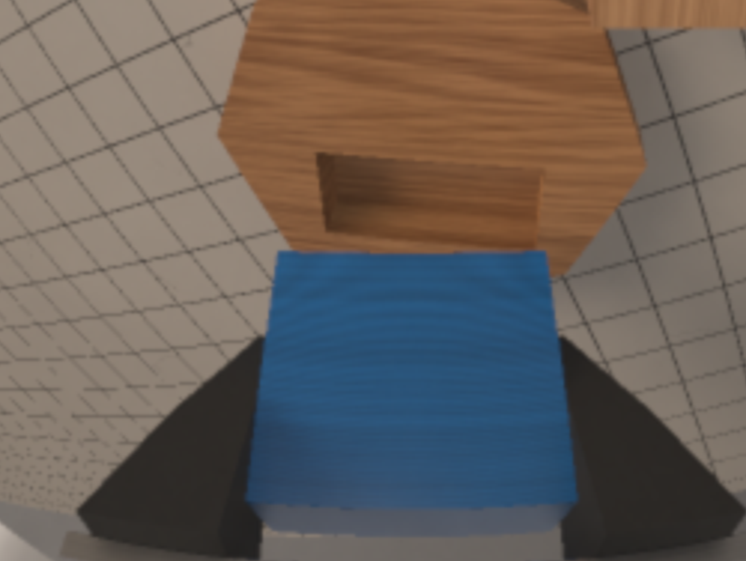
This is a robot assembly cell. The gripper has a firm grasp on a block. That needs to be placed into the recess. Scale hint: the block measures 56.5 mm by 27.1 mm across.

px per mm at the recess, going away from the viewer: 2.9
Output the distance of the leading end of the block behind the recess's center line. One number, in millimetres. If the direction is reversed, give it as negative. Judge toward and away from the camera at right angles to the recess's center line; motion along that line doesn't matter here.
-1
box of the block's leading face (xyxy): [277, 250, 546, 312]
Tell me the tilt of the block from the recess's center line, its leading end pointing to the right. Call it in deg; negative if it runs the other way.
-10.4
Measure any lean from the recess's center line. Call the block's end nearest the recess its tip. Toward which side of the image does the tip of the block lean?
Left
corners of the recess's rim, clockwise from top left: (315, 151), (544, 169), (535, 250), (325, 232)
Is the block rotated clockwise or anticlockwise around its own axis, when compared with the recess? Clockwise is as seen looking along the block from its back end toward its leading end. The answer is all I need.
clockwise
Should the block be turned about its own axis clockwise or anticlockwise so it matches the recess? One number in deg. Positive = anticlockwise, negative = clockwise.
2.2
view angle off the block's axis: 59.1 degrees
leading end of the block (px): (411, 285)
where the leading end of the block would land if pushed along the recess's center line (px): (430, 200)
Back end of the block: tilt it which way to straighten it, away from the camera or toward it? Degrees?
Toward the camera, 10.3°
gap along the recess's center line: 30 mm
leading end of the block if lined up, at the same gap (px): (409, 289)
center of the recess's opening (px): (428, 204)
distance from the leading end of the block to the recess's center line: 1 mm
